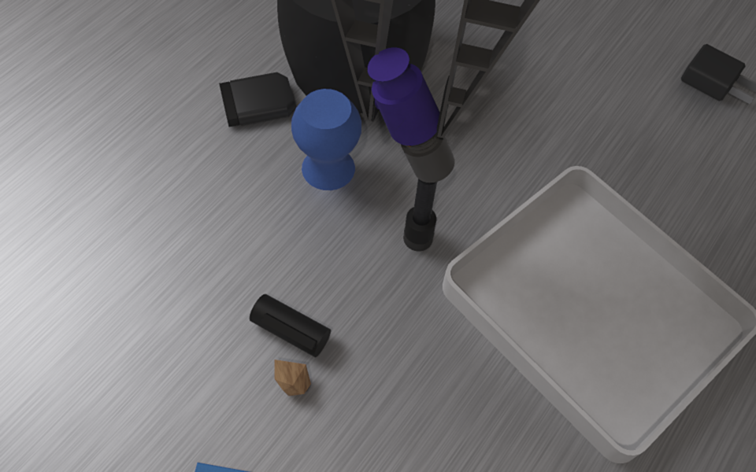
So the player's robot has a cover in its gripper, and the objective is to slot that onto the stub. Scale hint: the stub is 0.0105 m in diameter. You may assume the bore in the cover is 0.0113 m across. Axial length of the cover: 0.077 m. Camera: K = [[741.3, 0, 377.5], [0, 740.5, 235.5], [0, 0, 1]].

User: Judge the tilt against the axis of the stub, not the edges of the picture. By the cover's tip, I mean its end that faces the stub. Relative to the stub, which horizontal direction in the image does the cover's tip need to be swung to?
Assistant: Left
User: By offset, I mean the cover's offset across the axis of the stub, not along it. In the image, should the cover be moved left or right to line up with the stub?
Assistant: Left
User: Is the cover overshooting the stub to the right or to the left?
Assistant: right
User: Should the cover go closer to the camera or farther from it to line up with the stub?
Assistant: Farther
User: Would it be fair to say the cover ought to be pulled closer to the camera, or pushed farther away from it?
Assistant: pushed
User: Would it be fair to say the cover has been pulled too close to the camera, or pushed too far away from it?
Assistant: pulled
